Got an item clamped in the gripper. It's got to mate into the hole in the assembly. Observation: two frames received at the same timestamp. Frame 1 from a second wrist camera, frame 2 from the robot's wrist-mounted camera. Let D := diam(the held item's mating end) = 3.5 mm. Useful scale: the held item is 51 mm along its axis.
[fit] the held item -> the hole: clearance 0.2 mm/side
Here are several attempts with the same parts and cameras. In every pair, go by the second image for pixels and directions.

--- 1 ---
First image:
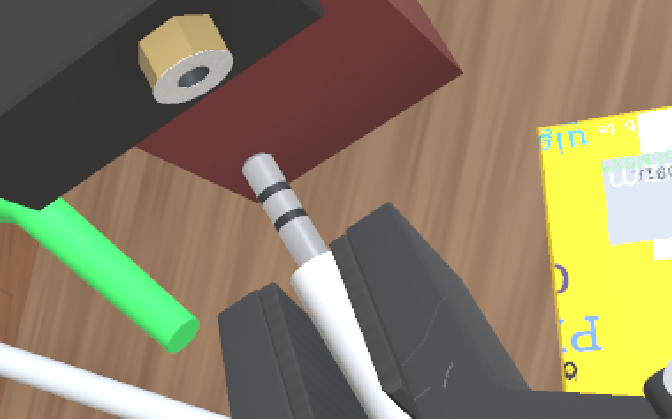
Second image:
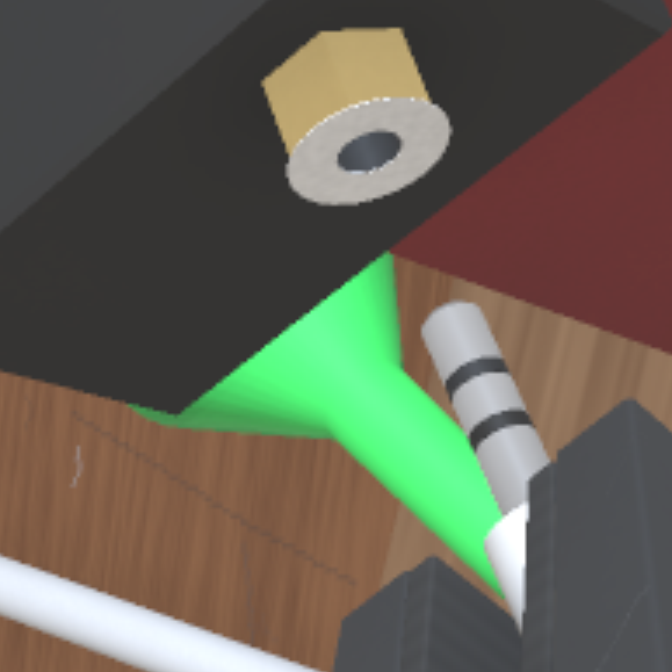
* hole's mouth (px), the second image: (369, 151)

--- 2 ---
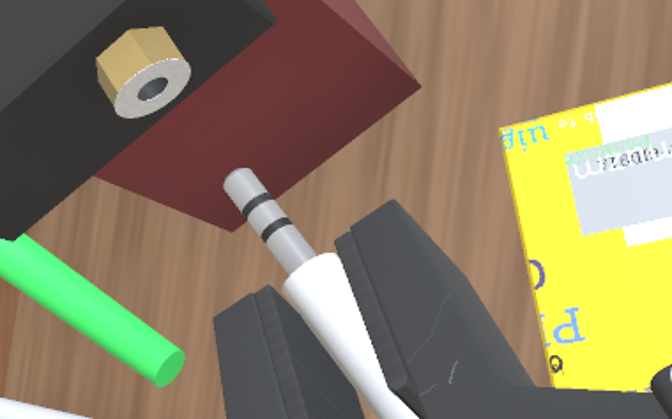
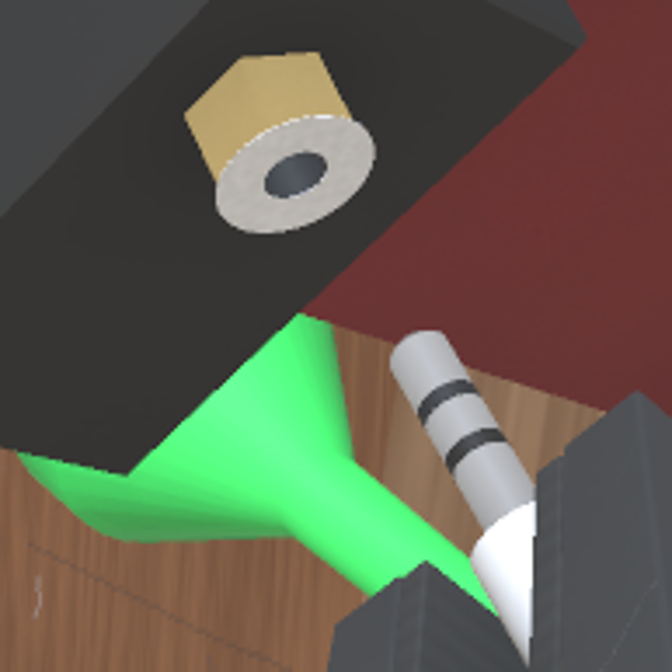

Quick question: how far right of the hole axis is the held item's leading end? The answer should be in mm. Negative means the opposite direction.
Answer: 1.7
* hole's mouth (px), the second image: (295, 175)

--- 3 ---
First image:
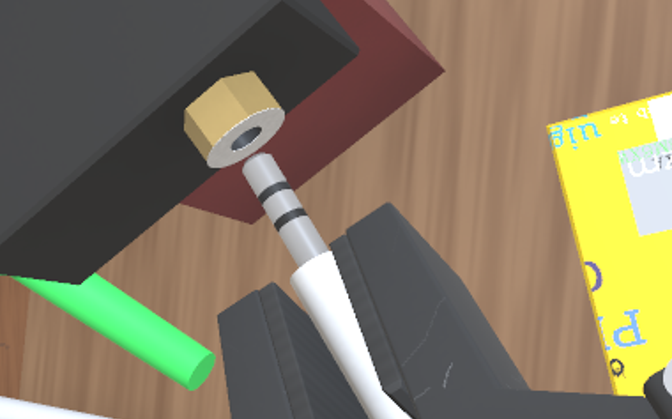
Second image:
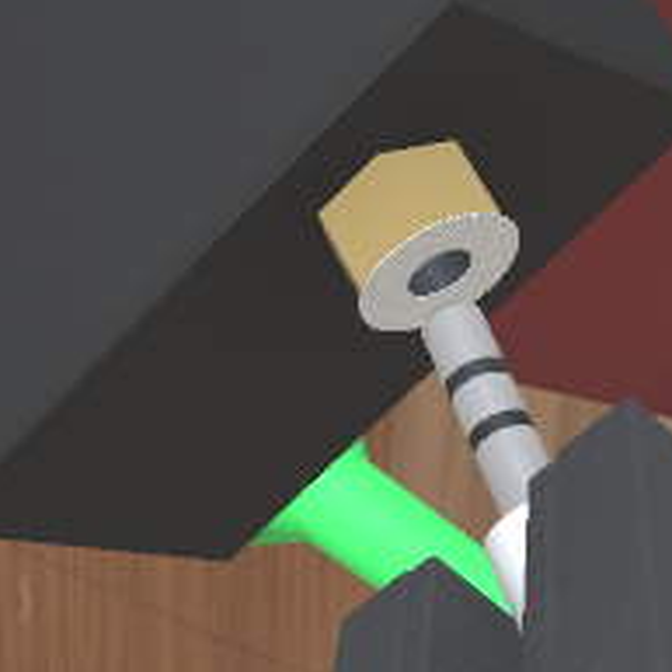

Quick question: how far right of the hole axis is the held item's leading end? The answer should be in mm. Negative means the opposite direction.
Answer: -0.8
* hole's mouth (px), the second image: (439, 272)

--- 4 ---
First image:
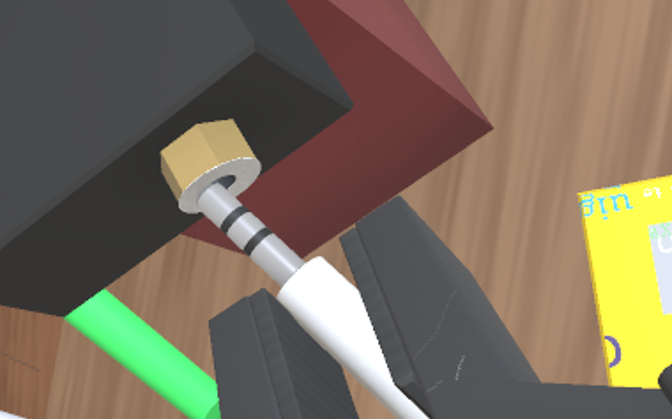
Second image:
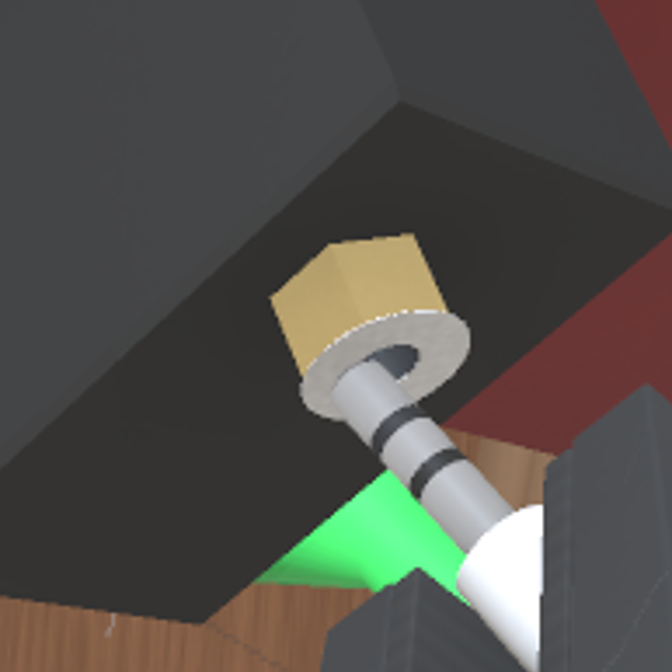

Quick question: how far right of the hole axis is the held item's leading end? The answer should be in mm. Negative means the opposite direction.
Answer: -2.0
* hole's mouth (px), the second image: (386, 365)

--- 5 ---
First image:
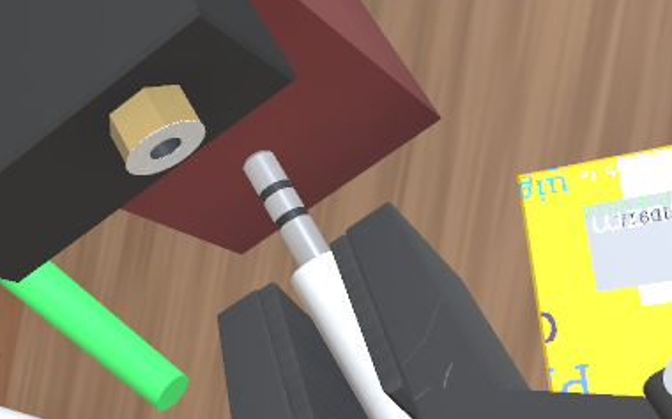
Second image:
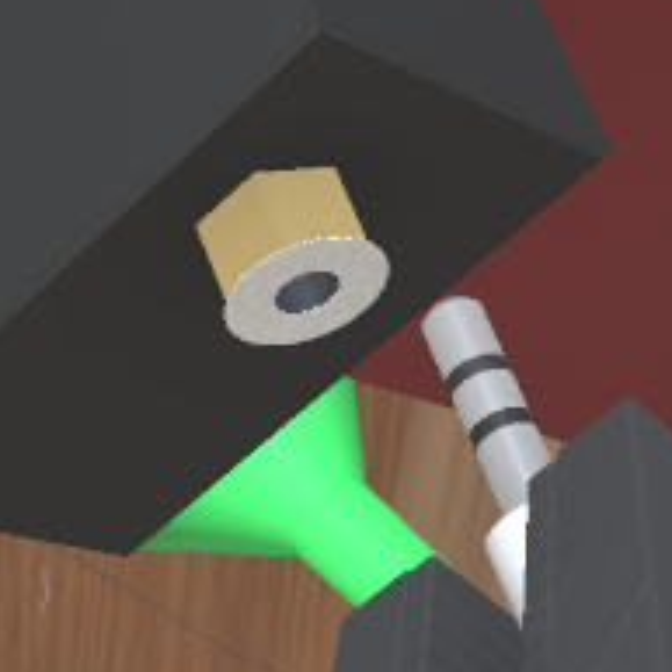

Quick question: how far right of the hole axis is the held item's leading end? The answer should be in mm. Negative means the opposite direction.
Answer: 6.8
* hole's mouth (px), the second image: (307, 291)

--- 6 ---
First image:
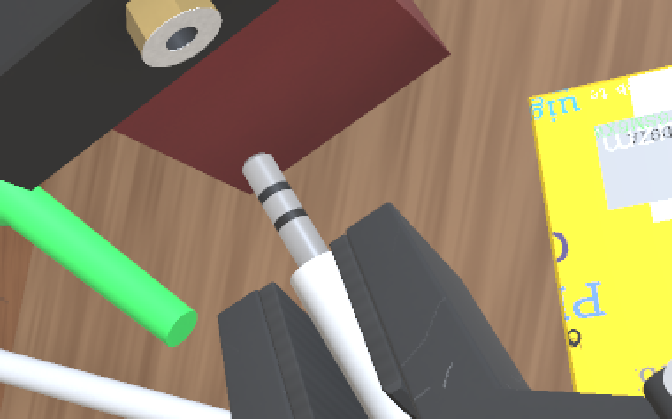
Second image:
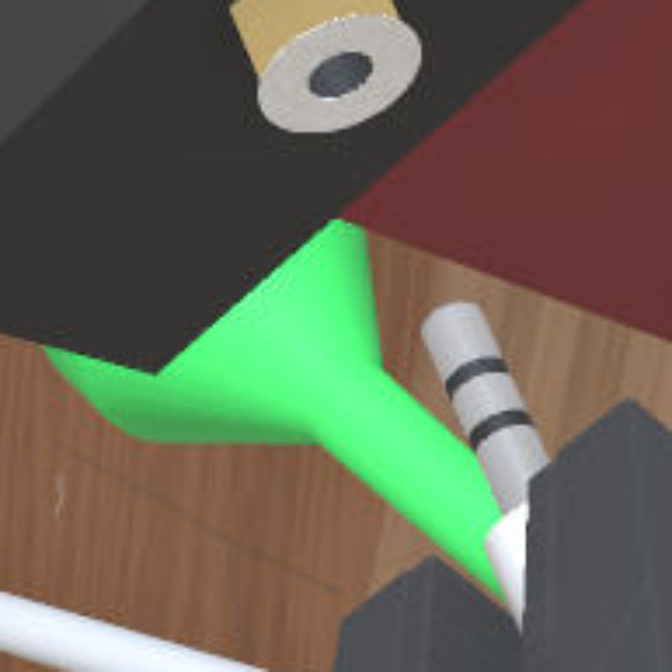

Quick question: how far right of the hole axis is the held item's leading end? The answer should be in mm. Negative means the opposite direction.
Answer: 0.0
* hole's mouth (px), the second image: (340, 75)
